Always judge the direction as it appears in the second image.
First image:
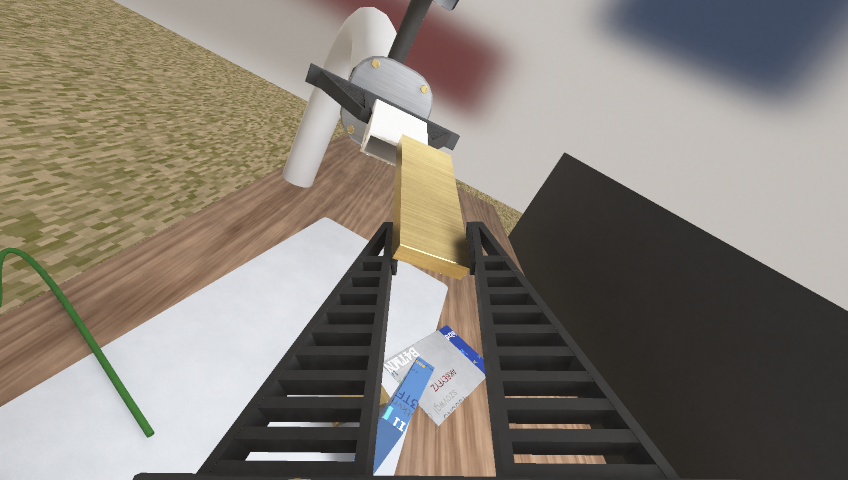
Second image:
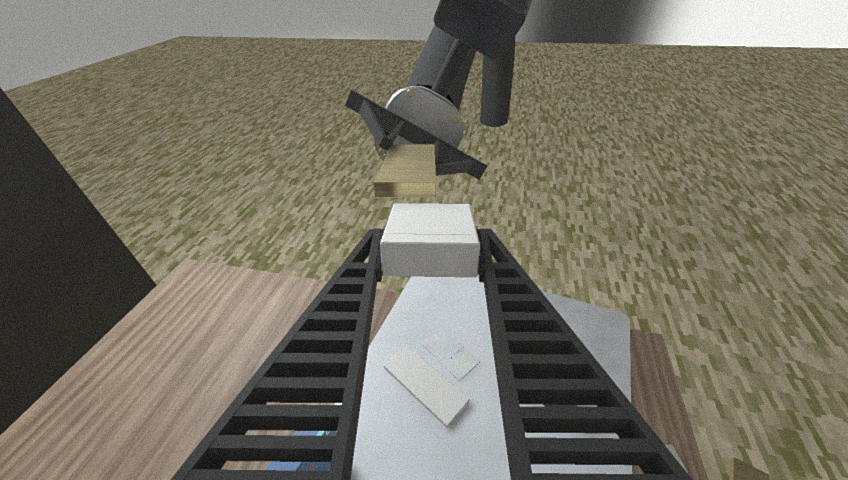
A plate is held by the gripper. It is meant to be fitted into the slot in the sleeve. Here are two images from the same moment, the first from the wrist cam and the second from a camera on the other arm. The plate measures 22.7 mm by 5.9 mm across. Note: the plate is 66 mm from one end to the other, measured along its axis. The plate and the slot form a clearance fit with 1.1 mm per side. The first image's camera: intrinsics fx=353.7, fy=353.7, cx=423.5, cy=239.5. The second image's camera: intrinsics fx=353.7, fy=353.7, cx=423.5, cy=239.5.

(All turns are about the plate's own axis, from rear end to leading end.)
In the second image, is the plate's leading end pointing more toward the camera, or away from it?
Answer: toward
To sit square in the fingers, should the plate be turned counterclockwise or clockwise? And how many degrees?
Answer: clockwise, 28 deg
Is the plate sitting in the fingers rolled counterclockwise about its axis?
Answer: yes
